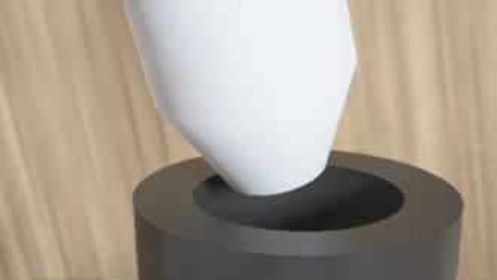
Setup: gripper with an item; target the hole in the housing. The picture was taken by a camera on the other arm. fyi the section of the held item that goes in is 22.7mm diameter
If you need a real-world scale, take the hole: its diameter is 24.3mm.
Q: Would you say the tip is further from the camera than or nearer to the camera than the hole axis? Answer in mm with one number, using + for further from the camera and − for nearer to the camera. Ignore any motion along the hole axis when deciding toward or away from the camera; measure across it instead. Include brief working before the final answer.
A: Tip at (277, 171), hole at (299, 194)
Gap along the axis ≈ 1.7 mm
Pushed straight in, it lands at (277, 185)
Its miss has a component of 9.1 px further from the camera
Scale that way ≈ 2.74 px/mm
Offset = 9.1 / 2.74 = 3.3 mm
Answer: 3.3
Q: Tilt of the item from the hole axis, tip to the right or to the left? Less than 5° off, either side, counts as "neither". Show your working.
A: Tip at (277, 171)
10 mm back along its center line: (257, 89)
If it were straight, that would be at (278, 83)
The difference has a component of 20.4 px to the left
At about 9.01 px/mm, that's 20.4 / 9.01 = 2.3 mm
Its tail end leans asin(2.3 / 10) = 13° that way, so its tip points to the right
Answer: Right
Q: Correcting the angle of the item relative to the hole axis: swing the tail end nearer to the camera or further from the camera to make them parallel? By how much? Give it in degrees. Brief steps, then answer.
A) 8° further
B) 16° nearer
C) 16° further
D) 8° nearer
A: If it were straight, the item would be seen about 73° from end-on
It's seen about 65° from end-on
Its tail end leans 73 - 65 = 8° nearer to the camera, so its tip points further from the camera
Answer: A
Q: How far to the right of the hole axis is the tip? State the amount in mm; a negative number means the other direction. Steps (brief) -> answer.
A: Tip at (277, 171), hole at (299, 194)
Gap along the axis ≈ 1.7 mm
Pushed straight in, it lands at (277, 185)
Its miss has a component of 21.5 px to the left
Scale that way ≈ 8.64 px/mm
Offset = 21.5 / 8.64 = 2.5 mm
Answer: -2.5
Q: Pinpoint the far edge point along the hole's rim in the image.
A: (298, 163)
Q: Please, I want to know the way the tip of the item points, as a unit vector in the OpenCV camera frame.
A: [0.19, 0.77, 0.60]
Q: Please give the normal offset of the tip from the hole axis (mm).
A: 4.1 mm
